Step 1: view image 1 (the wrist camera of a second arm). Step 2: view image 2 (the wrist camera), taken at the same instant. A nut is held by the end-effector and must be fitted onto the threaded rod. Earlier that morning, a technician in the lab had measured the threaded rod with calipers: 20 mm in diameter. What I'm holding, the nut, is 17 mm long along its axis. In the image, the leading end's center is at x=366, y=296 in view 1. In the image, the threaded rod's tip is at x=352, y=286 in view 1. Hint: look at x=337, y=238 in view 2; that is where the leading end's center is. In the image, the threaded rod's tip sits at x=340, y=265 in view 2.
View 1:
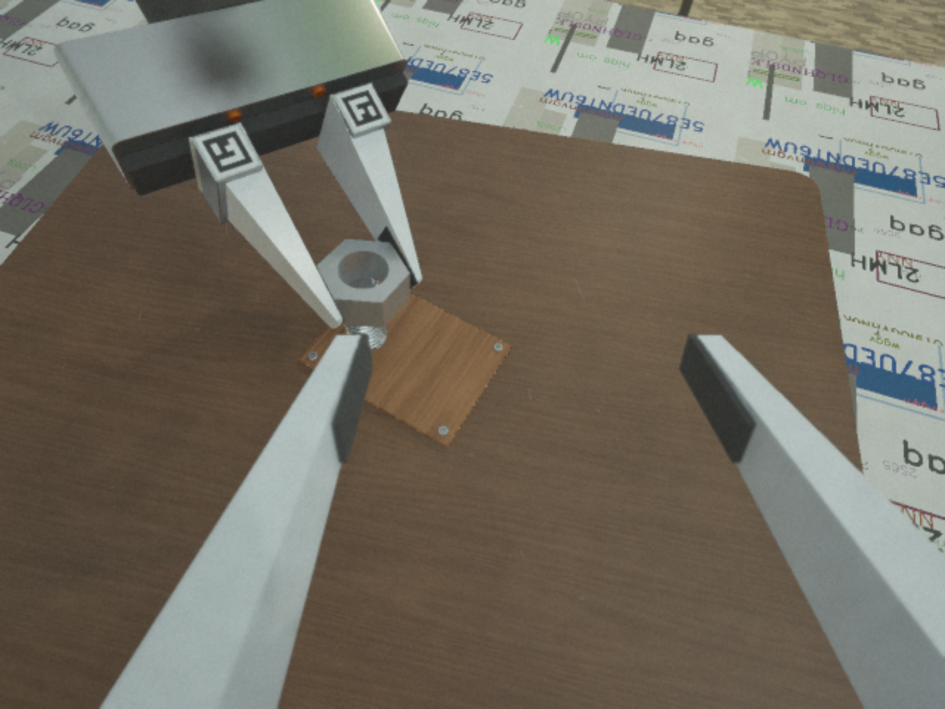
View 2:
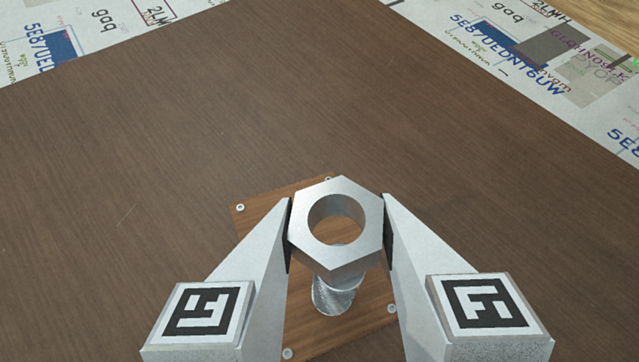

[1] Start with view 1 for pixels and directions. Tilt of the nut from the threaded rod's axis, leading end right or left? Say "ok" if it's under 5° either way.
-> Left
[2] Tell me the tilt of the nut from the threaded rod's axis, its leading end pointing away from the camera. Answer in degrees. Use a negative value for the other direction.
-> -2
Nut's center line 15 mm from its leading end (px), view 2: x=336, y=221
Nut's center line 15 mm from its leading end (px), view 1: x=363, y=272
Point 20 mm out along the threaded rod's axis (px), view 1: x=343, y=257
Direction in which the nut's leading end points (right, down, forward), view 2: [0.06, 0.55, 0.84]
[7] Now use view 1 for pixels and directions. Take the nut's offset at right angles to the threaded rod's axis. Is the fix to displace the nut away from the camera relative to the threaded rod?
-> Yes
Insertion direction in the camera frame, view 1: [-0.01, 0.49, 0.87]
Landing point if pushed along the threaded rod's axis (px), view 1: x=367, y=300
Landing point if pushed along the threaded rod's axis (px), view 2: x=336, y=241
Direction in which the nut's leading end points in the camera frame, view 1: [-0.11, 0.54, 0.84]
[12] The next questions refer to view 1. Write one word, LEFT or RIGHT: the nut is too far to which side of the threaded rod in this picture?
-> RIGHT
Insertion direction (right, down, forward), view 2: [-0.05, 0.54, 0.84]
